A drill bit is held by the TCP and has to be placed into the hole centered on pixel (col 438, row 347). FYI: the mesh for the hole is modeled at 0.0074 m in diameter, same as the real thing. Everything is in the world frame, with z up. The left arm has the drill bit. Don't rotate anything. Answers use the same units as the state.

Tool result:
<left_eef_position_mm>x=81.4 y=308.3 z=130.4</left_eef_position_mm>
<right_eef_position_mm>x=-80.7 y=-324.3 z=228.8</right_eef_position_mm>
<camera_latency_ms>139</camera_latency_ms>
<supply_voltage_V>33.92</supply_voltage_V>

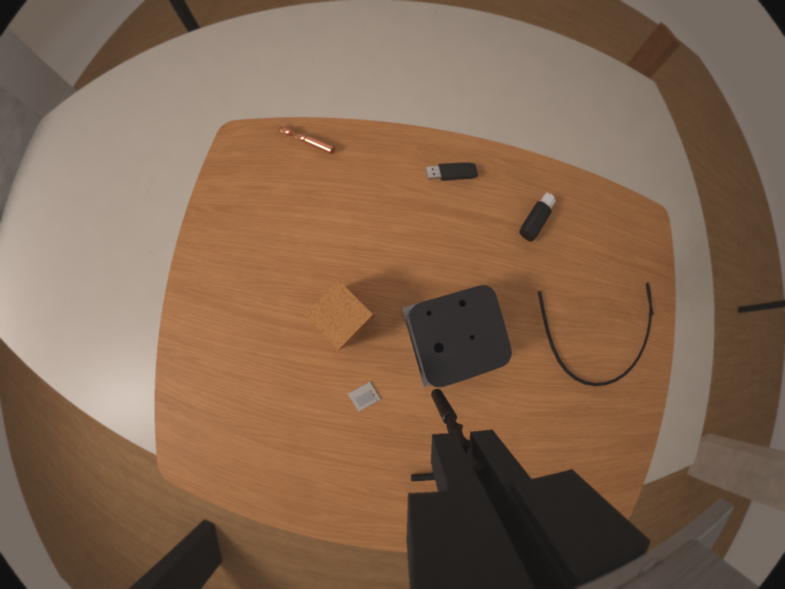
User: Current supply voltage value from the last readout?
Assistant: 33.92 V
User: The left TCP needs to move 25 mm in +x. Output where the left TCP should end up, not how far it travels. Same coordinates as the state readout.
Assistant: x=106.4 y=308.3 z=130.4
